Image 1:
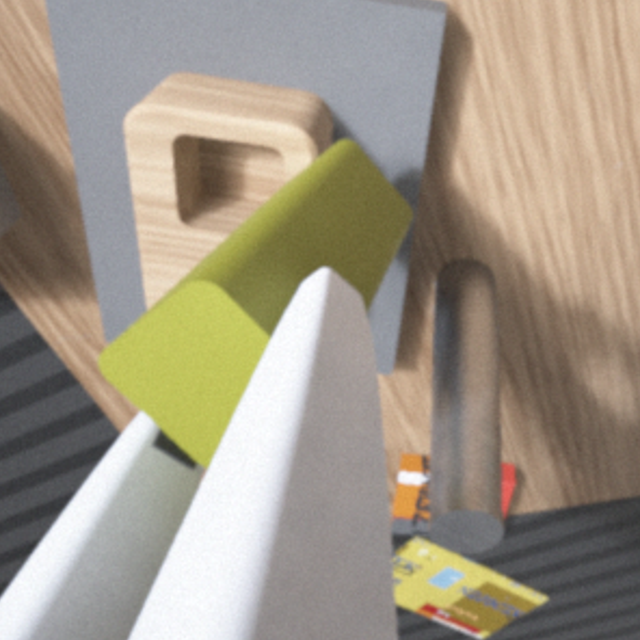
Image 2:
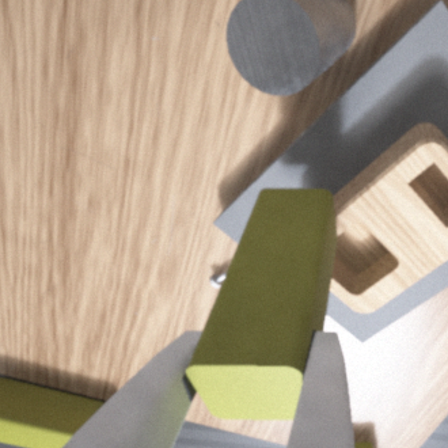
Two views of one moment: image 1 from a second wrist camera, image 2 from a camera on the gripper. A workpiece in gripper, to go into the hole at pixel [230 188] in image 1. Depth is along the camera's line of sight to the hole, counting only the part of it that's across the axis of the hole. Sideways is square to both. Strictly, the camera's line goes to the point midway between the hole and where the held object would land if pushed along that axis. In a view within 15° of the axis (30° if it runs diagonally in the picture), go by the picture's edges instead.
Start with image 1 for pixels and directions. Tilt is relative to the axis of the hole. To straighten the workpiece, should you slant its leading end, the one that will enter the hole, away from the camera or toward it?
toward

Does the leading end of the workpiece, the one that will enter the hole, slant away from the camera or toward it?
away

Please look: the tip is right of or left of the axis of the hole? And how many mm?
Right, 27 mm

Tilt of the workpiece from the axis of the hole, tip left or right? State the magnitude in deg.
Right, 10.0 deg
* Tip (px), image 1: (345, 206)
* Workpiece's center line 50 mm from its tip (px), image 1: (268, 306)
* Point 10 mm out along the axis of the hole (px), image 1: (217, 209)
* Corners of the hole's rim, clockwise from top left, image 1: (170, 131), (285, 148), (283, 240), (178, 226)
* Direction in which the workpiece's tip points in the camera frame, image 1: [0.11, -0.40, 0.91]
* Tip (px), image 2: (299, 218)
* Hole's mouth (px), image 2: (356, 261)
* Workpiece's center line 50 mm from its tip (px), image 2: (272, 323)
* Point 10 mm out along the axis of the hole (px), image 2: (355, 275)
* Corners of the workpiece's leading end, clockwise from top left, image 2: (256, 187), (332, 188), (338, 246), (270, 245)
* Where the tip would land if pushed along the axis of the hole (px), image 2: (301, 215)
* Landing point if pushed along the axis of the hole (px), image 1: (346, 200)
